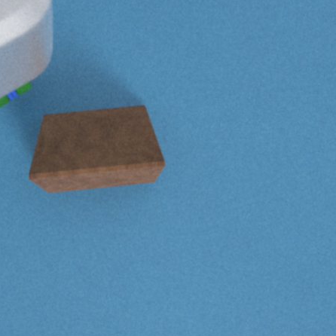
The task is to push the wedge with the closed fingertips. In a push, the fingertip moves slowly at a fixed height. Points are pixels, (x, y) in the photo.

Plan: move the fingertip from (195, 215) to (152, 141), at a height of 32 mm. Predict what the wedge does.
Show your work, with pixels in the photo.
In the photo, it goes mostly up.
The center of mass is at (97, 153). Projected to the push's height, it's at (96, 144).
The push's line passes right of the center of mass.
Pushing up, right of the center of mass, turns it counterclockwise.
Answer: It slides, and turns counterclockwise by about 30° (seen from above).
